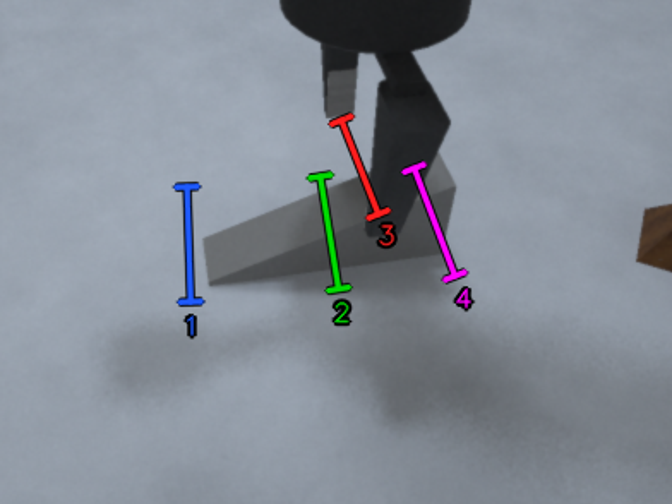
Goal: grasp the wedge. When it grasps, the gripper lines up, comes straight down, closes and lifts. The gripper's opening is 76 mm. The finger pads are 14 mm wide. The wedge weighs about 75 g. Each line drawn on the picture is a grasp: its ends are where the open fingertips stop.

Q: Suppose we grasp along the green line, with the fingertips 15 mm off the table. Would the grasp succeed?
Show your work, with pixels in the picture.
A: Open fingertips: (320, 176) and (338, 288)
Way in: clear.
The fingers overlap it by 14 mm from their tips.
Width at the pads: 30 mm
Once gripped, the pads press on it about 5° from head-on.
Weight: about 75 g
Center of mass: (356, 222), 14 mm horizontally from the middle of where it's gripped
The pads can hold that.
Answer: Yes.
